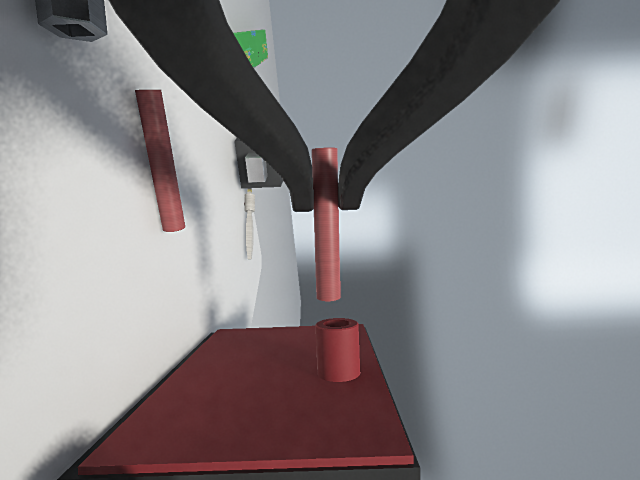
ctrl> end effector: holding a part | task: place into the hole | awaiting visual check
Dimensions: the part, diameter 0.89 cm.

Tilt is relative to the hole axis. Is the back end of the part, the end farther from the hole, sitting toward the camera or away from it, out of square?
Toward the camera
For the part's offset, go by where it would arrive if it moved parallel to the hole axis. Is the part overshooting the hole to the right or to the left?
left
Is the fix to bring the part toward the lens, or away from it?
Away from the lens, 3 mm.
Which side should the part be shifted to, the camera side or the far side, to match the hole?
The far side, 3 mm.
